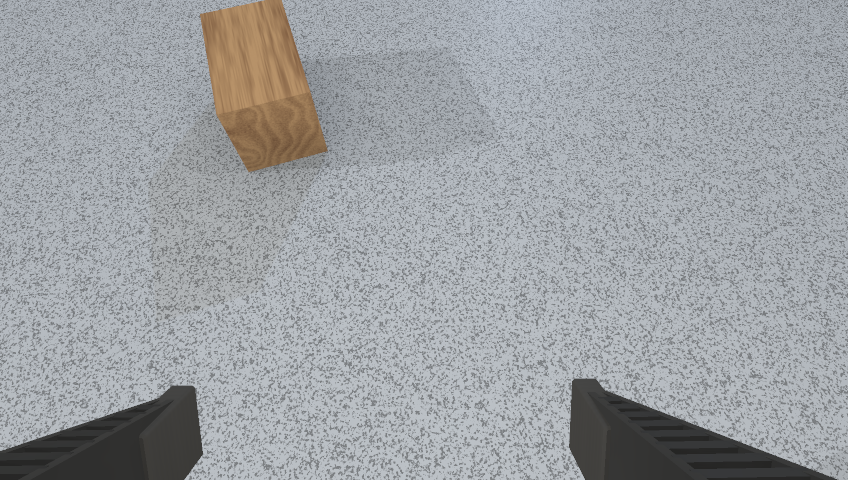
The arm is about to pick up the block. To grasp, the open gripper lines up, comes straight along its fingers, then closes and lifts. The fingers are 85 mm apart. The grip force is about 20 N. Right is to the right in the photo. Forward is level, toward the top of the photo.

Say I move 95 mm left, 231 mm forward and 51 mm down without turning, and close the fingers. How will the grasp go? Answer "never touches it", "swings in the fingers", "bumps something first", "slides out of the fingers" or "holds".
holds

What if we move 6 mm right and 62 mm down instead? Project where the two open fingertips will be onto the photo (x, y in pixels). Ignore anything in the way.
(294, 445) and (539, 441)
